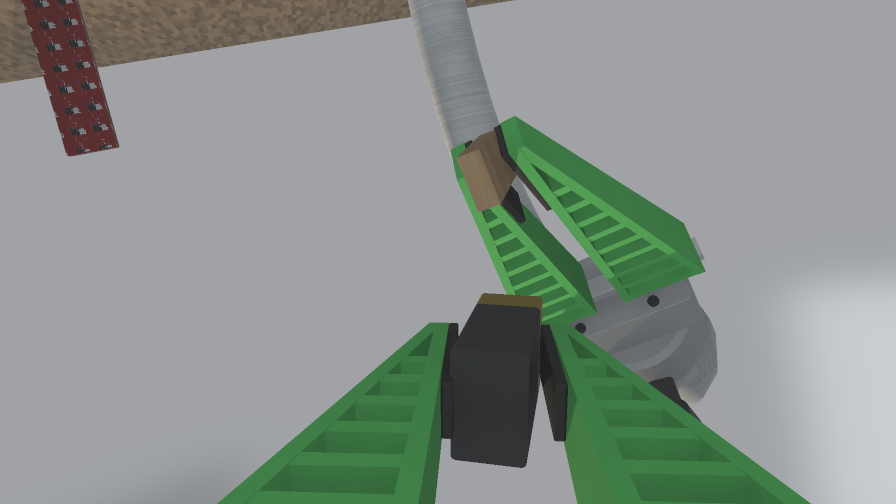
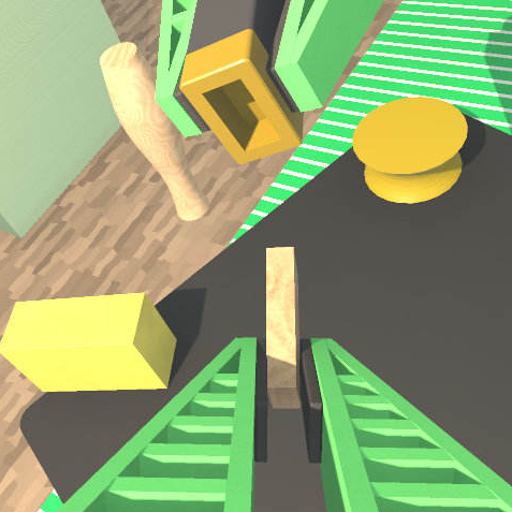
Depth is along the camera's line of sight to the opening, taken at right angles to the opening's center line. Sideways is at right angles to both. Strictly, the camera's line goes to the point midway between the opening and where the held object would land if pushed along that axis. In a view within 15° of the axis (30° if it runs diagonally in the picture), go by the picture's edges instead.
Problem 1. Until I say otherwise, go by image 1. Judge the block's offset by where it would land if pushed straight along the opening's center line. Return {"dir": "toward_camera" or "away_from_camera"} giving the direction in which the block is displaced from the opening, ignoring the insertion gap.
{"dir": "toward_camera"}
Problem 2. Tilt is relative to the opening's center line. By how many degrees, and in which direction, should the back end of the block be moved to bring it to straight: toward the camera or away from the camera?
6.3°, away from the camera
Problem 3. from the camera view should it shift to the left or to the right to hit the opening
to the right
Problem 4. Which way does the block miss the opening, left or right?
left
